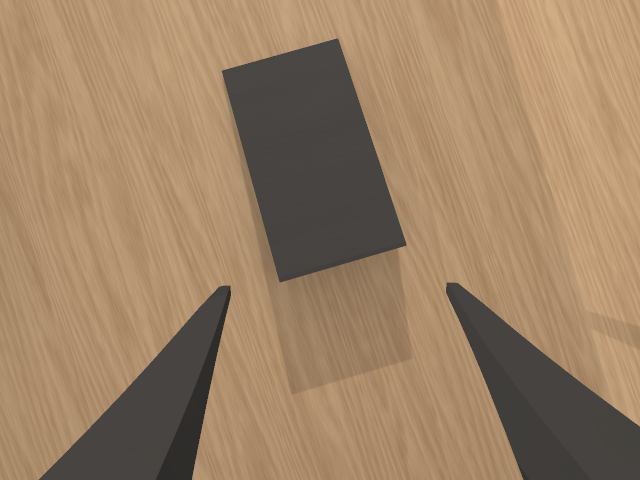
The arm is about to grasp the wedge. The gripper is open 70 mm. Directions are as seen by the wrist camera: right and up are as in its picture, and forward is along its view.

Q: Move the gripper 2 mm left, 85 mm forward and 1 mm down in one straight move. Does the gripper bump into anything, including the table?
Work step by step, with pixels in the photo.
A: Path of the gripper's tip: [339, 288] to [328, 273]
Height above the table: 73 mm to -12 mm
After 73 mm, a finger hits the table at [255, 279].
Answer: Yes

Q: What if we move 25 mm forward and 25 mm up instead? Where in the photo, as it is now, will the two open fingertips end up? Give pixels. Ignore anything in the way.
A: [242, 217] and [429, 215]

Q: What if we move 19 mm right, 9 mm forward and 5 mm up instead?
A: [292, 273] and [496, 270]

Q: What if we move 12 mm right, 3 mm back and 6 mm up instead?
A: [268, 271] and [487, 268]

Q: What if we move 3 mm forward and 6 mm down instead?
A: [232, 307] and [444, 303]
